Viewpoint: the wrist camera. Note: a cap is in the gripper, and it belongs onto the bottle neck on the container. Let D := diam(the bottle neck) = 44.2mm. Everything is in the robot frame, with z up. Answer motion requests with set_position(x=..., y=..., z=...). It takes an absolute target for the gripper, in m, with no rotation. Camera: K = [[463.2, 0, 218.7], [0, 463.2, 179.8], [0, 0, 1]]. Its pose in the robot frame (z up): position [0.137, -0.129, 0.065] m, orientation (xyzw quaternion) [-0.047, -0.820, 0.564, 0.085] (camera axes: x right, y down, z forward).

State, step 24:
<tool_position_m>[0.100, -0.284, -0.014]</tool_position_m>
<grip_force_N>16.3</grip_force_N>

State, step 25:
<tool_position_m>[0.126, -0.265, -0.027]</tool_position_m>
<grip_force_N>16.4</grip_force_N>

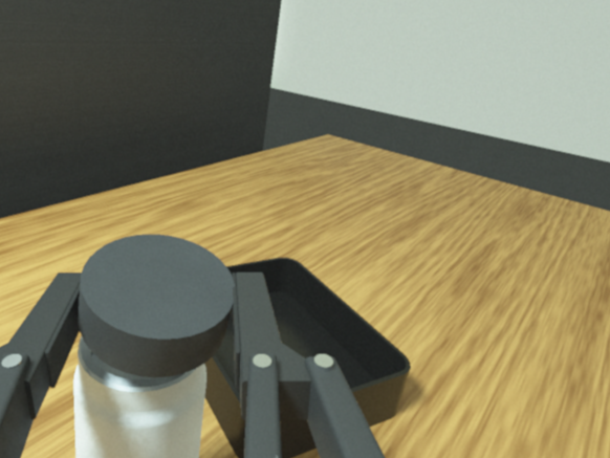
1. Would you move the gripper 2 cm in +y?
set_position(x=0.126, y=-0.245, z=-0.027)
